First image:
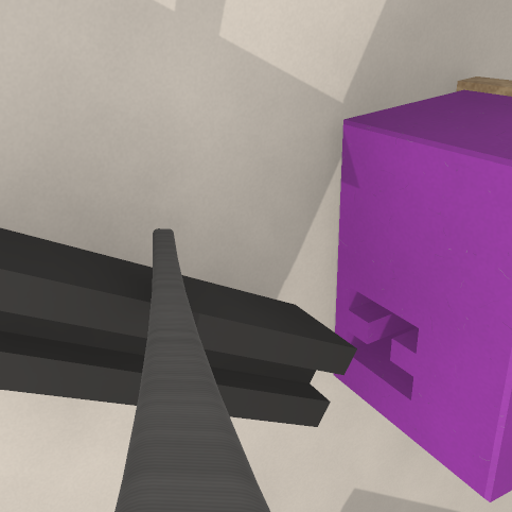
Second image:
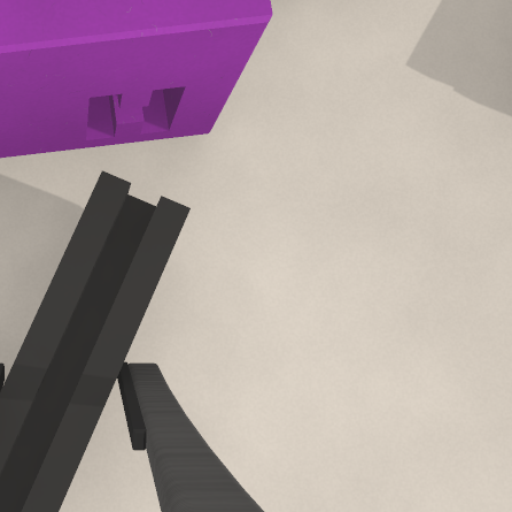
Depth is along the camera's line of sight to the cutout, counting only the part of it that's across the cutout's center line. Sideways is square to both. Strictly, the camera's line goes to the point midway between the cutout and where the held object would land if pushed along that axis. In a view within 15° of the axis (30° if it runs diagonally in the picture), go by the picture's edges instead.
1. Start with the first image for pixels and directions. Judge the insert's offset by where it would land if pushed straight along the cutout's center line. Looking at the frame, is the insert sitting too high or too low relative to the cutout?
Too high
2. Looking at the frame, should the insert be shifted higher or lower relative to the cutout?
Lower
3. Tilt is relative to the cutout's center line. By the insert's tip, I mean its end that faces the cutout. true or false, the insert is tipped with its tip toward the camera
false
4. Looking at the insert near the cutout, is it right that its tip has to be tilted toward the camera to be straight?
Yes
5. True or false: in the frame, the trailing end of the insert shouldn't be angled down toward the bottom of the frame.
False
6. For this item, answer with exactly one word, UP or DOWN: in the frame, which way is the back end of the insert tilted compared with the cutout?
UP
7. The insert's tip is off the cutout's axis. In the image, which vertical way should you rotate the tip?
Up
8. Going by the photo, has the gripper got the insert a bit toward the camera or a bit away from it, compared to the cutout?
A bit away from the camera, 0.7 mm.
